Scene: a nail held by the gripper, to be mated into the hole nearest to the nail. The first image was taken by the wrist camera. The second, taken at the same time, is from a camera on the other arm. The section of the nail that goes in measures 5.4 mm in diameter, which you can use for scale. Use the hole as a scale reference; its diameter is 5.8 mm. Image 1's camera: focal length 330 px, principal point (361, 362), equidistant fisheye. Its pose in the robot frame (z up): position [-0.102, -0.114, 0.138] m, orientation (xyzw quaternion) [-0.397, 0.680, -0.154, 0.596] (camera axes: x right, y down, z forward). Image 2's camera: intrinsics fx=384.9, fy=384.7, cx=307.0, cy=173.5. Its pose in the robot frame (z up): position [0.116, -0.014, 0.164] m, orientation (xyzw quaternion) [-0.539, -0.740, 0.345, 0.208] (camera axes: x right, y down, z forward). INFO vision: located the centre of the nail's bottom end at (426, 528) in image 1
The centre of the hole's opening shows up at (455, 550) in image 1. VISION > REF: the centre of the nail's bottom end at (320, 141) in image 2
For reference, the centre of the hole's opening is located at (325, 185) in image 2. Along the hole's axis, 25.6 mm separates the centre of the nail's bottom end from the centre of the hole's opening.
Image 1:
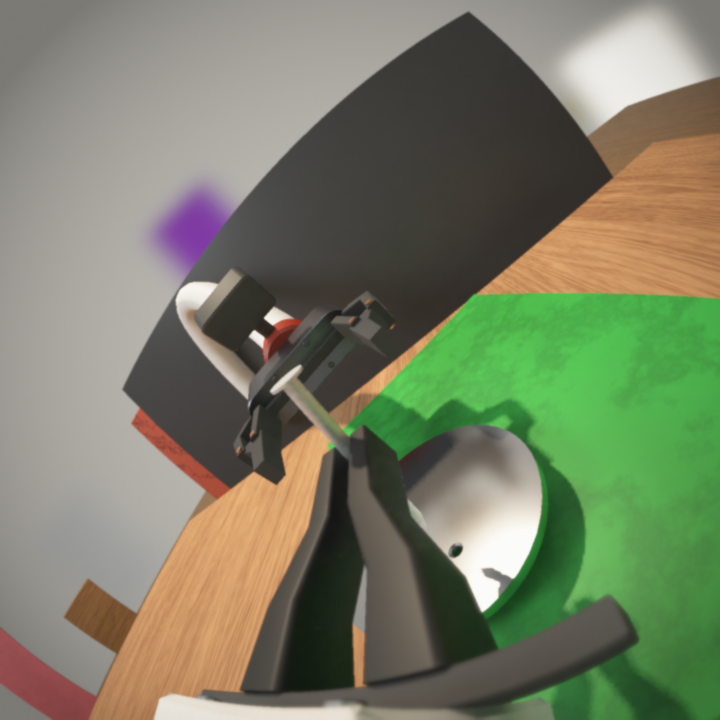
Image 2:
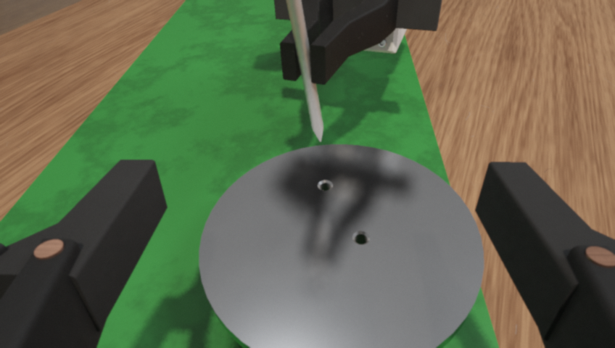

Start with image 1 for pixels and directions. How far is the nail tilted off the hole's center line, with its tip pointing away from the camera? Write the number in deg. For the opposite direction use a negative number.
2
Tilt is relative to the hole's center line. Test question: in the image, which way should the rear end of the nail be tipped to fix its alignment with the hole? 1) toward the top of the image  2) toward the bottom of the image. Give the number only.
2
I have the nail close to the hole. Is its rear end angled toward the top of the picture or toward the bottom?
Top
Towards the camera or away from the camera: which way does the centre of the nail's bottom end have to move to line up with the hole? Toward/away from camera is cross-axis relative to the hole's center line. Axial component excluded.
away
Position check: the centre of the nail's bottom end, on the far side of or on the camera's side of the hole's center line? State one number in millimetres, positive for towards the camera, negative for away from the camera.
4.1
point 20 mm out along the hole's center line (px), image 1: (428, 531)
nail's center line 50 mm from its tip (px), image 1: (341, 441)
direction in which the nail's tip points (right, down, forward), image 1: [0.61, 0.76, 0.24]
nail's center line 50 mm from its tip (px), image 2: (301, 40)
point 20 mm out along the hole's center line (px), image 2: (323, 155)
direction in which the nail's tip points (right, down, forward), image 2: [0.17, 0.73, 0.67]
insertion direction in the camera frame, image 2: [0.06, 0.73, 0.68]
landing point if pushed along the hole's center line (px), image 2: (322, 180)
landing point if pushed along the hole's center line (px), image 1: (462, 553)
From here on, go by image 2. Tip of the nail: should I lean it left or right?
Left.
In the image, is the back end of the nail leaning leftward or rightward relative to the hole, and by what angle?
Leftward, 6°
